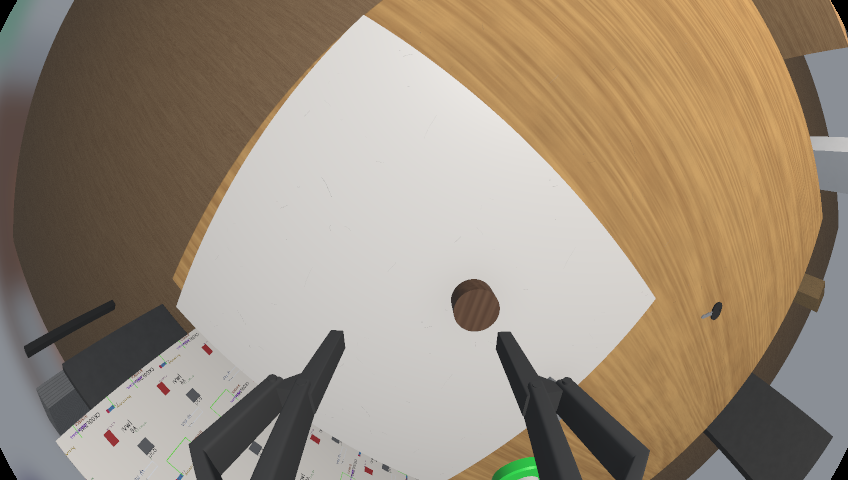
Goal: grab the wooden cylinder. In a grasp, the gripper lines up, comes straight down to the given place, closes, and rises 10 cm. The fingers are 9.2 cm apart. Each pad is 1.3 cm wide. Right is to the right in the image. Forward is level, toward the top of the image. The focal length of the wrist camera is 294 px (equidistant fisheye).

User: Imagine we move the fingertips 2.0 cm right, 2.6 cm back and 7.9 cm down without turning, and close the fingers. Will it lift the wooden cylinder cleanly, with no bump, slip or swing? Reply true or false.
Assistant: false

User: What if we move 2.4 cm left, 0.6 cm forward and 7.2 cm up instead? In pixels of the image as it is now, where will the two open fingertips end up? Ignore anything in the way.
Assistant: [250, 403] and [475, 423]

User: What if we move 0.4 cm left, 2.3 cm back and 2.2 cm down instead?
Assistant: [349, 352] and [480, 354]
